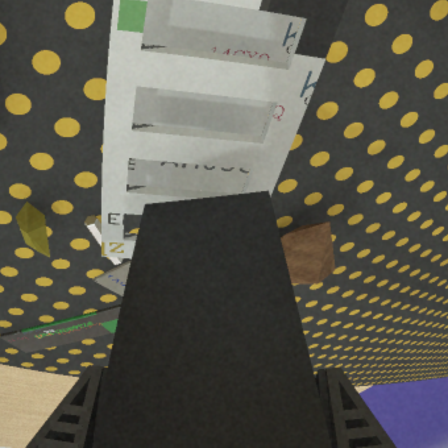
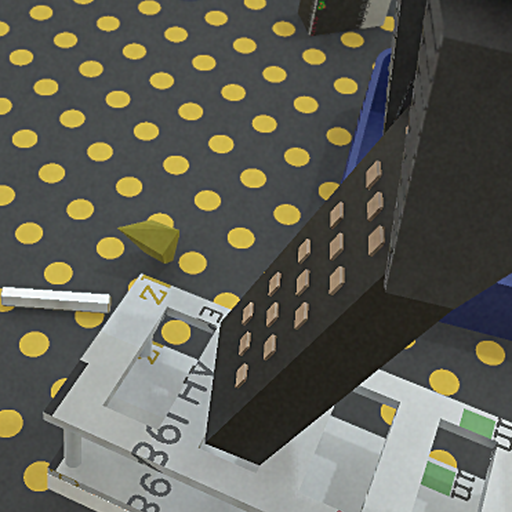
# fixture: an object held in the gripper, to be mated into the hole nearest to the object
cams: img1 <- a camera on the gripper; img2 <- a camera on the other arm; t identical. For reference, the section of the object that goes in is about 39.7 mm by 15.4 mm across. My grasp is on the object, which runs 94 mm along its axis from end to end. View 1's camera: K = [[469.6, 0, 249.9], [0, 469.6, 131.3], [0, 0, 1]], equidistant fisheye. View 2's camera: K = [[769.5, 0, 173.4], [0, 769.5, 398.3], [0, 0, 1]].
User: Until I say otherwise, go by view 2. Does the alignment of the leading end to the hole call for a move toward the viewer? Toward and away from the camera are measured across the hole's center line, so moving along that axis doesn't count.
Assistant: no

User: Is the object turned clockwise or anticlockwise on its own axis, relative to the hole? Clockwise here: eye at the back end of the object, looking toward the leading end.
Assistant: anticlockwise

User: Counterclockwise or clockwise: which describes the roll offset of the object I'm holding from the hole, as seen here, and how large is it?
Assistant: Counterclockwise, 17°.

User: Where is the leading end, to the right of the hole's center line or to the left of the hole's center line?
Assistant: left

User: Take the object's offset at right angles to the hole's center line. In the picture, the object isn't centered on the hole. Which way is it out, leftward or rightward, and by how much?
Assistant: Leftward, 5 mm

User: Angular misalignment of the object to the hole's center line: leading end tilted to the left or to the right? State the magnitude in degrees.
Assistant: left, 21°

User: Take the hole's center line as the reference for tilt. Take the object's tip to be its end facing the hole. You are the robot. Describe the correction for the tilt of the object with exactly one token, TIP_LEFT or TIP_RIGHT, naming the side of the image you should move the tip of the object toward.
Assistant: TIP_RIGHT

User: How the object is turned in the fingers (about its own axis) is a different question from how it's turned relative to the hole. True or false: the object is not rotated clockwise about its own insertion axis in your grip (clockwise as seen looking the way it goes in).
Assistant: True

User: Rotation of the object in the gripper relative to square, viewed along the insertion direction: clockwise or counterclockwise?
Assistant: Counterclockwise

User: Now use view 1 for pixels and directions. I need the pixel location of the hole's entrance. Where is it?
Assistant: x=188, y=181

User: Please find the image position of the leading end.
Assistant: x=209, y=216

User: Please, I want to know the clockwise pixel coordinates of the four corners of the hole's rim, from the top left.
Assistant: x=129, y=158, x=254, y=169, x=242, y=201, x=126, y=192

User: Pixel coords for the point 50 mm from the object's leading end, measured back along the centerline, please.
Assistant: x=210, y=324

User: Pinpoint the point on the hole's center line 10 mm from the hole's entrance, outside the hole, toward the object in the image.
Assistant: x=189, y=204

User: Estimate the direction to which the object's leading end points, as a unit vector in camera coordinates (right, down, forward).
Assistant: [-0.08, -0.35, 0.93]

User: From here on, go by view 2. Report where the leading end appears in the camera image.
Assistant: x=237, y=392

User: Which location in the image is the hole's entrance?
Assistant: x=255, y=403

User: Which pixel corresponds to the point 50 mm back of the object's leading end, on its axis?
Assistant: x=359, y=272

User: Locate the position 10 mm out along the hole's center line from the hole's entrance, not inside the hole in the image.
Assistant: x=261, y=381

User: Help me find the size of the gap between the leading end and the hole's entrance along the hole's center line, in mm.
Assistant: 11 mm

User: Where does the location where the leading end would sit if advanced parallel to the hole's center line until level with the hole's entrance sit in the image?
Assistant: x=230, y=416

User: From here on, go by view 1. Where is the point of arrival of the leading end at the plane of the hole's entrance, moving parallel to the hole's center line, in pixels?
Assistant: x=207, y=191

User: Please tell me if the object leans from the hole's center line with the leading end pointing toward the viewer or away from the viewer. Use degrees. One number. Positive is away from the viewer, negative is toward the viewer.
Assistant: 21

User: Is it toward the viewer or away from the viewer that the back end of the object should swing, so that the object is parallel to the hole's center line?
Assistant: away
